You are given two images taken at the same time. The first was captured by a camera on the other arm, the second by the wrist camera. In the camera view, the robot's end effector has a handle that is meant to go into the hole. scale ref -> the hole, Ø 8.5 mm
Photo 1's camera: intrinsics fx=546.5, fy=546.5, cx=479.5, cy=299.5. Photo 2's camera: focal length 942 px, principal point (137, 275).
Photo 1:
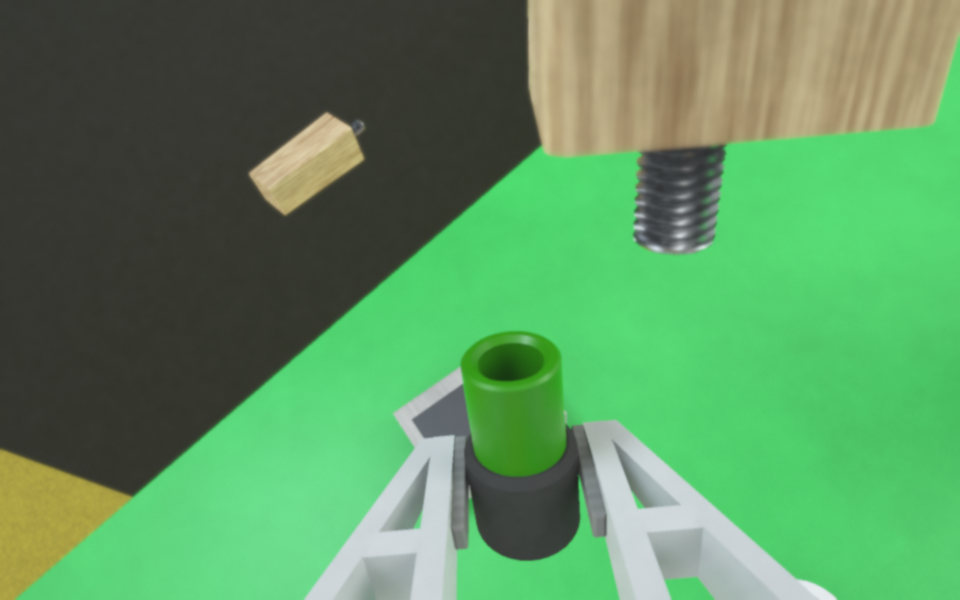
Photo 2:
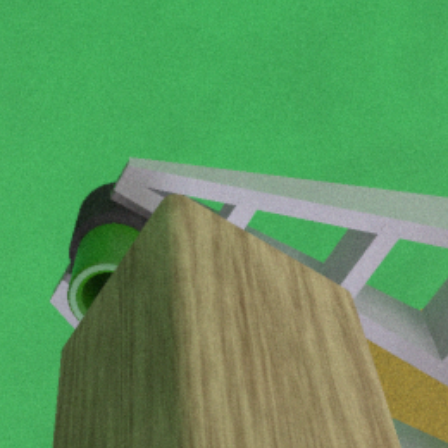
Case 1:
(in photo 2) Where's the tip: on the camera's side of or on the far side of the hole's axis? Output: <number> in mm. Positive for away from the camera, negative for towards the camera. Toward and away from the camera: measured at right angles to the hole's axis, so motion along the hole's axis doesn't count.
-13
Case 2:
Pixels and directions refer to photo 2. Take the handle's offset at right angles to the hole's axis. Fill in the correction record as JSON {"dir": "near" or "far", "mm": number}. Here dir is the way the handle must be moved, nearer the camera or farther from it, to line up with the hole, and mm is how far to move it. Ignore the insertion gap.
{"dir": "far", "mm": 13}
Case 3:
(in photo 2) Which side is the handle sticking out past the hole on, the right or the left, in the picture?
right
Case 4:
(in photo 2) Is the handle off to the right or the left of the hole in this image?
The right
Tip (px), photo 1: (672, 239)
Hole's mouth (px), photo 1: (510, 356)
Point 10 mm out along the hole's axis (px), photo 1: (502, 286)
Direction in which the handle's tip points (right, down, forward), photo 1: [0.10, 0.85, 0.51]
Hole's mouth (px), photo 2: (108, 298)
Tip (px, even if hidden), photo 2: (199, 277)
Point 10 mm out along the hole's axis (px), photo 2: (102, 331)
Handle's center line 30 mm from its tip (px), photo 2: (212, 409)
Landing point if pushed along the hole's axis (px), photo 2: (198, 226)
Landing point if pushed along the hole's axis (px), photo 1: (665, 370)
